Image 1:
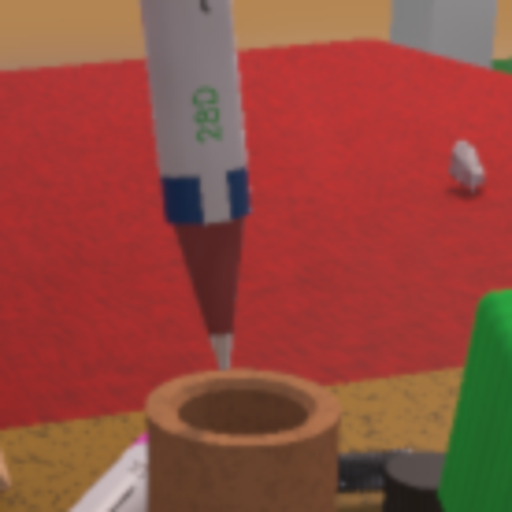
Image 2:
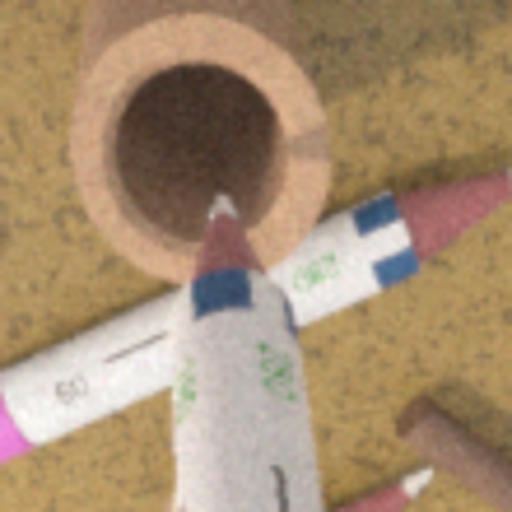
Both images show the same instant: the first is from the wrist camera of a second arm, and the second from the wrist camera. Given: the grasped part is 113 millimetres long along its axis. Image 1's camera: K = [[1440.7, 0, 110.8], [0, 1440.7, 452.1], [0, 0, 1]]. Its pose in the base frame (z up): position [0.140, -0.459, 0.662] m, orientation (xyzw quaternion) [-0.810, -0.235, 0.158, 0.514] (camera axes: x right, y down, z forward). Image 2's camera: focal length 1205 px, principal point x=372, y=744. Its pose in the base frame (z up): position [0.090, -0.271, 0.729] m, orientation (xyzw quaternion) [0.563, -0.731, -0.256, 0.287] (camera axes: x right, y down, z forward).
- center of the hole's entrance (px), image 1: x=242, y=405
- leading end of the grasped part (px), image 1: x=224, y=369
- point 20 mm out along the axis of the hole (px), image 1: x=245, y=292
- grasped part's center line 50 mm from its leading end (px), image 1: x=191, y=63
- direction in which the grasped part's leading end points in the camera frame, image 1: [0.13, 0.94, 0.31]
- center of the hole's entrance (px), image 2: x=202, y=161
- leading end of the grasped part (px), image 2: x=221, y=200
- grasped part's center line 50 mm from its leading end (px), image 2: x=246, y=468
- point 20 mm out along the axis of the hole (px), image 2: x=208, y=222
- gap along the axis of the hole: 6.3 mm
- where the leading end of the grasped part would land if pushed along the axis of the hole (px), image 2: x=219, y=181
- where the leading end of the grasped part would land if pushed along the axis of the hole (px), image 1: x=223, y=404

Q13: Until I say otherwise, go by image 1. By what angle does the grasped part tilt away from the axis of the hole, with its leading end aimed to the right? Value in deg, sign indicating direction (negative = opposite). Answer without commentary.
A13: +7

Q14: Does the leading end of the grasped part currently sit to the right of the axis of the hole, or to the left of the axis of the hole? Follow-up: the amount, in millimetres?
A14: left, 3.2 mm

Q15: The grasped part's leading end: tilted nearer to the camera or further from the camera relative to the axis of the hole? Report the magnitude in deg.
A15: nearer, 6°

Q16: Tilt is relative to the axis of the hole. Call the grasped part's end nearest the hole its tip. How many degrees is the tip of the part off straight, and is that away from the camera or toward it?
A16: 6°, toward the camera
